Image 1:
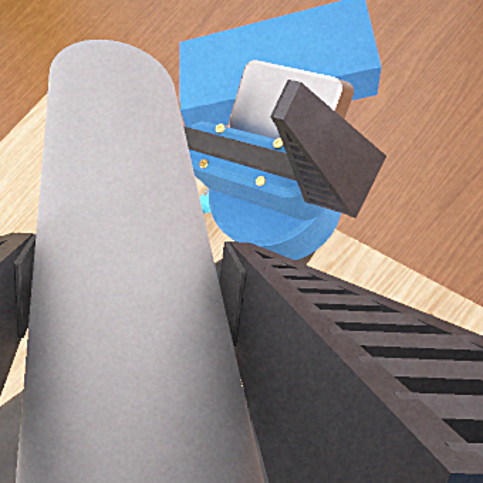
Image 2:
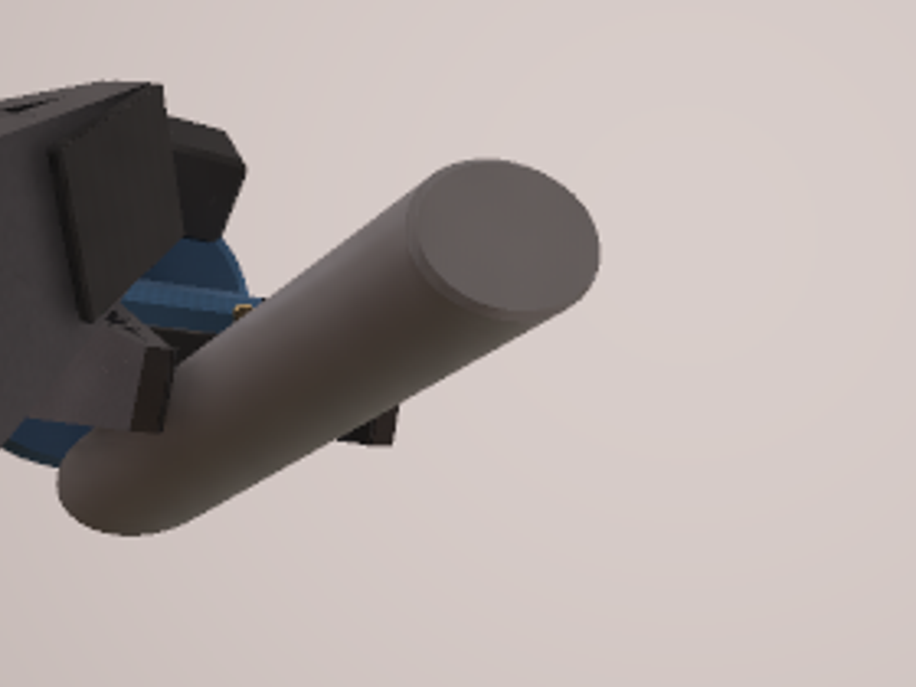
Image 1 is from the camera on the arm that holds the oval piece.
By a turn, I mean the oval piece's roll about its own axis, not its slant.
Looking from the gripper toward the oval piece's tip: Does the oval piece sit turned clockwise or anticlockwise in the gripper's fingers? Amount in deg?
Clockwise, 19°
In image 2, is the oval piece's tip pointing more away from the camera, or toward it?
Toward
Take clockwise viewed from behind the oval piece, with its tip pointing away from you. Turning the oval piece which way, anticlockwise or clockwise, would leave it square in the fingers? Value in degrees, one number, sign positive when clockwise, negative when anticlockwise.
-19
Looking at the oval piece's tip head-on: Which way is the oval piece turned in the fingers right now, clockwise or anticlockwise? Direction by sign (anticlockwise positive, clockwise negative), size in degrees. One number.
19
